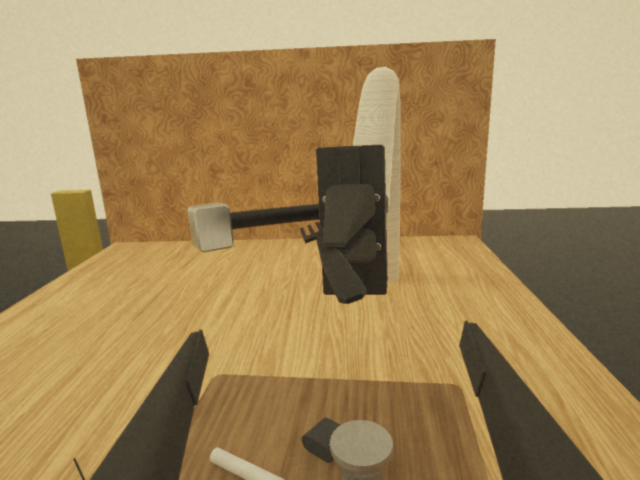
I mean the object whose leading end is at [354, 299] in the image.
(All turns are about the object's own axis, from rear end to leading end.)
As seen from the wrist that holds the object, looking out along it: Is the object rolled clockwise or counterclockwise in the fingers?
clockwise
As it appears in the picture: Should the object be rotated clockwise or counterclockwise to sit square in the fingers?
clockwise
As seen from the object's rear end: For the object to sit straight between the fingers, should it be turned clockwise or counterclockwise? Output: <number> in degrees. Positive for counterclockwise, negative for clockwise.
+17
